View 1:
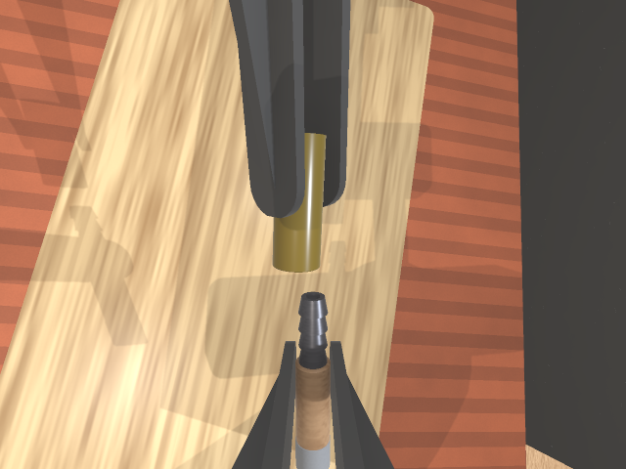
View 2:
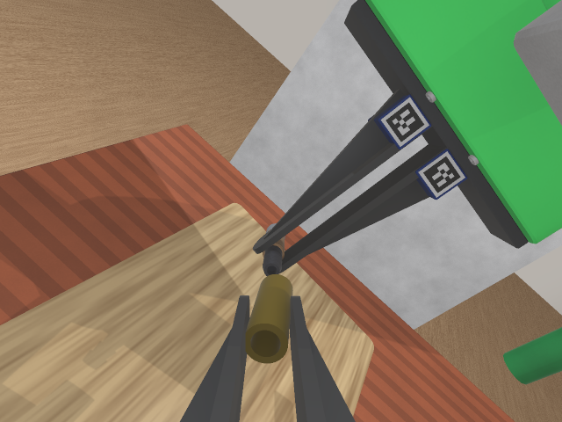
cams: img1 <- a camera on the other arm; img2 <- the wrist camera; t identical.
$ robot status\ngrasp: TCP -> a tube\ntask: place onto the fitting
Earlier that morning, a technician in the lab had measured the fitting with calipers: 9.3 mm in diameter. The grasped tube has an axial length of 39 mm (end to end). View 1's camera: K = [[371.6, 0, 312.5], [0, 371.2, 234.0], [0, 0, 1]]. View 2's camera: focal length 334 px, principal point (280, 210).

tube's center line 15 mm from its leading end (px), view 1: (297, 217)
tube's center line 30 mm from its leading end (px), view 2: (268, 328)
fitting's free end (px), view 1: (313, 296)
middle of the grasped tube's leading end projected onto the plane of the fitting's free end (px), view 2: (276, 280)
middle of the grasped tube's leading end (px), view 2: (276, 289)
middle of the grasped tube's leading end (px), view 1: (296, 265)
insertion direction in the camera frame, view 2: [0.01, -0.22, 0.98]
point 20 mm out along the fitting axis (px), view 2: (269, 290)
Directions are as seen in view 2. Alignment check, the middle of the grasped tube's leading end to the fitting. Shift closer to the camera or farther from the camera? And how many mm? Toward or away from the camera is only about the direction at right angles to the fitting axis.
closer, 4.5 mm
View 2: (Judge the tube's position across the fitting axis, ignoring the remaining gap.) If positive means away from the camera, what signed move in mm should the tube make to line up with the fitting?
-4.5 mm
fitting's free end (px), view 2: (271, 270)
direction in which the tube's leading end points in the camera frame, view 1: [-0.04, 0.98, 0.19]
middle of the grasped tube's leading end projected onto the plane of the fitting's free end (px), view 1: (296, 294)
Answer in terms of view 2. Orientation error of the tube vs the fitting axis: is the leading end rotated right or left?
right
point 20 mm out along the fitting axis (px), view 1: (313, 233)
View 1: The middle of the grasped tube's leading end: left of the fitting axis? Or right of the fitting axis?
left
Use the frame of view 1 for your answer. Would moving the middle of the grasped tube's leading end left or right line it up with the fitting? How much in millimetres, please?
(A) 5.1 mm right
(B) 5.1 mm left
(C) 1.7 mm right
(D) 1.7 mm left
A
